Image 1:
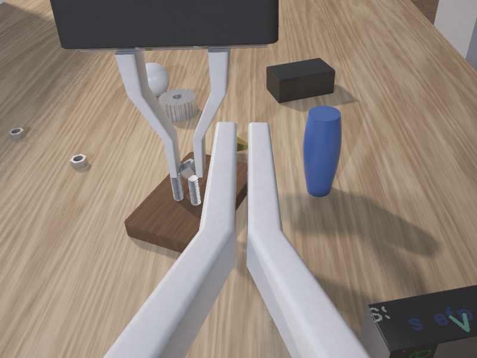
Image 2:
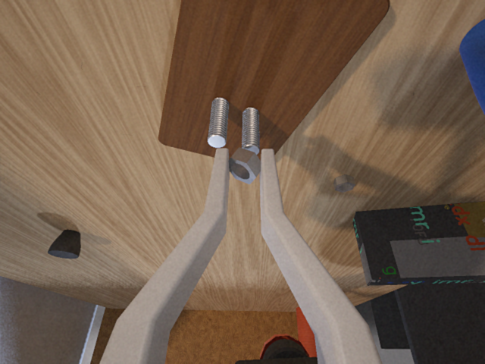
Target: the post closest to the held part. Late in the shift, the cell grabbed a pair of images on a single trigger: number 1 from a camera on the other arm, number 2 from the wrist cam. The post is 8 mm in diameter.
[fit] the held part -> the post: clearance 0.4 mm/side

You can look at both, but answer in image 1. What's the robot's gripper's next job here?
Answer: Tilt the held part's rear end 29° to the right and 10° nearer to the camera, pivoting on its leading end. Move the held part 1 mm to the right. Then push it straight on.
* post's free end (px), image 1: (193, 178)
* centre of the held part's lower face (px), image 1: (191, 172)
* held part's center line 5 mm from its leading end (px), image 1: (187, 167)
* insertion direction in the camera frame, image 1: [0.05, 0.80, 0.60]
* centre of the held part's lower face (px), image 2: (248, 160)
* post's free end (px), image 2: (250, 150)
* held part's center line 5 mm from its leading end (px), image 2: (242, 168)
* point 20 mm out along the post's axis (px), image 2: (250, 190)
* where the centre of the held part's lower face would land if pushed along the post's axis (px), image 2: (248, 150)
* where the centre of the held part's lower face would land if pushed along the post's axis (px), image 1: (192, 178)
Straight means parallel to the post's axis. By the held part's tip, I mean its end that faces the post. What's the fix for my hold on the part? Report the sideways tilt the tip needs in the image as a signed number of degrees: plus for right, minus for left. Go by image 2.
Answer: -30°
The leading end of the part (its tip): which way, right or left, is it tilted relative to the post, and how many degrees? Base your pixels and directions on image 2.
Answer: Right, 30°
